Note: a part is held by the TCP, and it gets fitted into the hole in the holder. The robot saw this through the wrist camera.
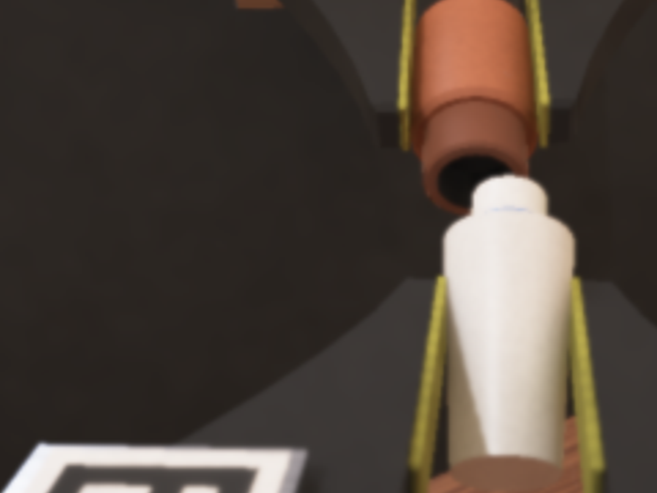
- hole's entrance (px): [475, 182]
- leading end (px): [509, 196]
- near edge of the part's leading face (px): [508, 176]
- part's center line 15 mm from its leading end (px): [507, 336]
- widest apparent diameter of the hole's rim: 78 px
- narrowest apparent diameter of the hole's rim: 55 px
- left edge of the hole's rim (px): [436, 184]
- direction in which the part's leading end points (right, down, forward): [0.02, -0.78, 0.63]
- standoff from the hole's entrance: 5 mm
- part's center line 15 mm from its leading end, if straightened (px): [517, 319]
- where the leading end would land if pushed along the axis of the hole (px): [507, 163]
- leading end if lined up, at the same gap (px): [476, 215]
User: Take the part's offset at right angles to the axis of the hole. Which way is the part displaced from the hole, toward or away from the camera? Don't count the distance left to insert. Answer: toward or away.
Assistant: toward
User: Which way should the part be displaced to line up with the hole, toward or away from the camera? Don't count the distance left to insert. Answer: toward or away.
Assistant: away
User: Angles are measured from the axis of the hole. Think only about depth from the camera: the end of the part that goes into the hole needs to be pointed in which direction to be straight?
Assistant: Away from the camera
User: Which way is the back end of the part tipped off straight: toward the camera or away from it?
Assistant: The back end is tipped away from the camera.
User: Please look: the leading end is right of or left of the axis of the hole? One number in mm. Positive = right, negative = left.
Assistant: 3
